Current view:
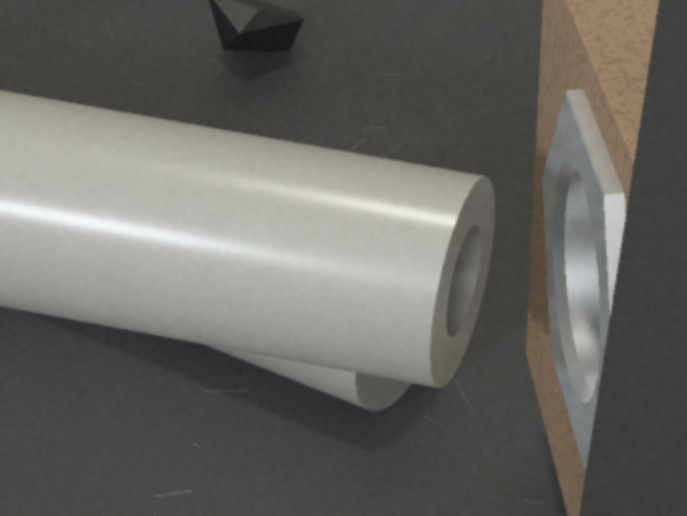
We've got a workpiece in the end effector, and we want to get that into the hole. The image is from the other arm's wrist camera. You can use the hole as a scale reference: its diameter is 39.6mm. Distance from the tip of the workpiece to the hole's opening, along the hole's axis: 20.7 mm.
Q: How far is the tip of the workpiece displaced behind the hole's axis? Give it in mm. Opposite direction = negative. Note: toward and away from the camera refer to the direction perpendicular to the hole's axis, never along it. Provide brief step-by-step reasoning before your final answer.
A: Leading end at (464, 280), hole at (574, 280)
Gap along the axis ≈ 20.7 mm
Pushed straight in, it lands at (580, 268)
Its miss has a component of 6.6 px toward the viewer
Scale that way ≈ 1.03 px/mm
Offset = 6.6 / 1.03 = 6.4 mm
Answer: -6.4
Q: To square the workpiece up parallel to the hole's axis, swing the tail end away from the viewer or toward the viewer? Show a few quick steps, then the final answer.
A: If it were straight, the workpiece would be seen about 83° from end-on
It's seen about 102° from end-on
Its tail end leans 102 - 83 = 19° away from the viewer, so its leading end points toward the viewer
Answer: Toward
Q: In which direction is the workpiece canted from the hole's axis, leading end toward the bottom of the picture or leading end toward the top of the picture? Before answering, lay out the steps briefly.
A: Leading end at (464, 280)
50 mm back along its center line: (190, 230)
If it were straight, that would be at (158, 312)
The difference has a component of 80.7 px toward the top of the picture
At about 5.94 px/mm, that's 80.7 / 5.94 = 13.6 mm
Its tail end leans asin(13.6 / 50) = 16° that way, so its leading end points toward the bottom of the picture
Answer: Down
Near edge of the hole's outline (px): (596, 278)
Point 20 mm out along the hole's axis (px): (464, 291)
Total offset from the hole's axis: 6.7 mm
